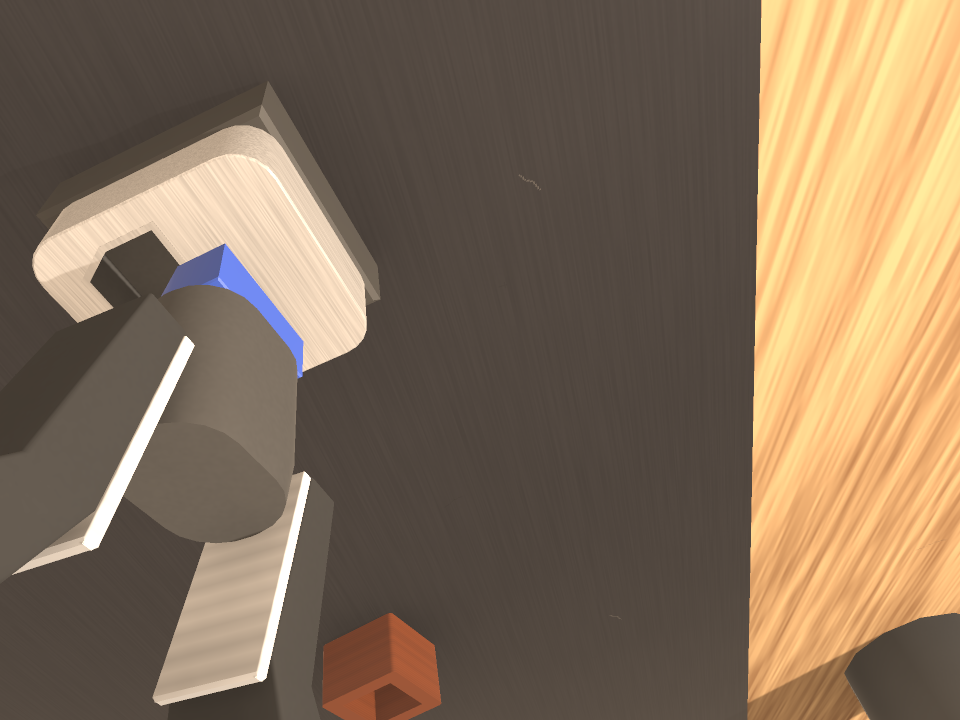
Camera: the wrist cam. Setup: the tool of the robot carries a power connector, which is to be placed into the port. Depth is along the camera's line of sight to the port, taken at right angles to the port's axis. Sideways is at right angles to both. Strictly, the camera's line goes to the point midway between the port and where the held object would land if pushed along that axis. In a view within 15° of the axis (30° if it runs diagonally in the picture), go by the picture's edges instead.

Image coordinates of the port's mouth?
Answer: (157, 299)
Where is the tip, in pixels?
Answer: (229, 311)
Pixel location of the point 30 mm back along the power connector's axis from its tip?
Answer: (203, 469)
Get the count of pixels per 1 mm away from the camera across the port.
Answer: 5.5
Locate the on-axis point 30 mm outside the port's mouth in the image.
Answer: (107, 435)
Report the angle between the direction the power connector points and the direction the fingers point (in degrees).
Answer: 9°
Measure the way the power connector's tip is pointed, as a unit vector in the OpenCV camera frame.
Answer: [-0.17, -0.63, 0.75]
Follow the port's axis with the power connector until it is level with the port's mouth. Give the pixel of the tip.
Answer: (235, 283)
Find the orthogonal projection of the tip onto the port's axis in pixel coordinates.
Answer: (146, 329)
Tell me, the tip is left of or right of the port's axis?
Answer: right
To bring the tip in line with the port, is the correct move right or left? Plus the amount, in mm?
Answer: left, 10 mm
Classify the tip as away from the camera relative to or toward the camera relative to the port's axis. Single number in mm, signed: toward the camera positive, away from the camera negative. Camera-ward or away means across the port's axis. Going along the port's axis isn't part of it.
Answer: 7
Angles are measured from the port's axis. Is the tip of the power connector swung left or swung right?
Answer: It's swung left.
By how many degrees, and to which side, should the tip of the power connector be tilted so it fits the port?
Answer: 2° to the right
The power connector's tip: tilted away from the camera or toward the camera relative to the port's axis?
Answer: toward
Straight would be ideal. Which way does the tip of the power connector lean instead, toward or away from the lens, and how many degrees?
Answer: Toward the lens, 2°
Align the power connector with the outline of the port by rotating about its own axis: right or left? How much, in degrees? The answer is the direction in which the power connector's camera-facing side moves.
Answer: right, 1°
